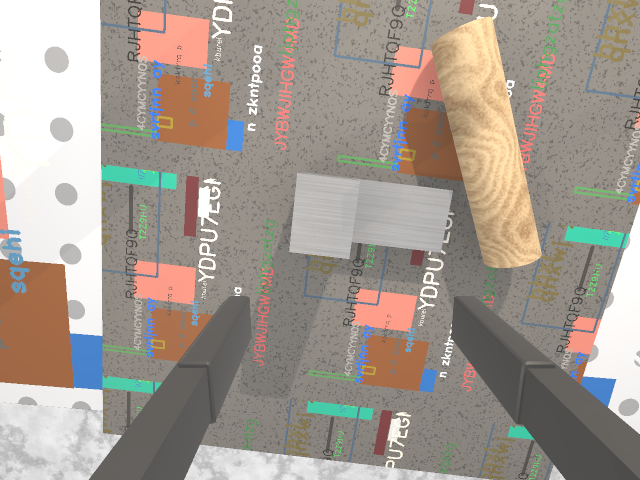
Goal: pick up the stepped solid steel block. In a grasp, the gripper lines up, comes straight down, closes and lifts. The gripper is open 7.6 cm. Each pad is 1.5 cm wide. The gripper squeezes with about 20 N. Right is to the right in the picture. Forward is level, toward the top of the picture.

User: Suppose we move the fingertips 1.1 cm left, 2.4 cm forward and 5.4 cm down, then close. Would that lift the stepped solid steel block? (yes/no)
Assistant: no

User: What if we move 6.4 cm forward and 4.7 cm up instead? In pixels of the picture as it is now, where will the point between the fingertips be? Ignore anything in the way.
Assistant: [375, 125]

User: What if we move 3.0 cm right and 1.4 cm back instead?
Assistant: [428, 352]

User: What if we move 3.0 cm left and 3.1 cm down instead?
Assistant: [281, 288]

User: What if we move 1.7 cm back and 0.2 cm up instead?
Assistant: [350, 361]

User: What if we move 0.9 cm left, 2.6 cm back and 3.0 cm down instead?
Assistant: [326, 340]

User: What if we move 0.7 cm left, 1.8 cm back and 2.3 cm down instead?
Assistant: [330, 332]

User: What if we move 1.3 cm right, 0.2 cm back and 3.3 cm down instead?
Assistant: [372, 292]
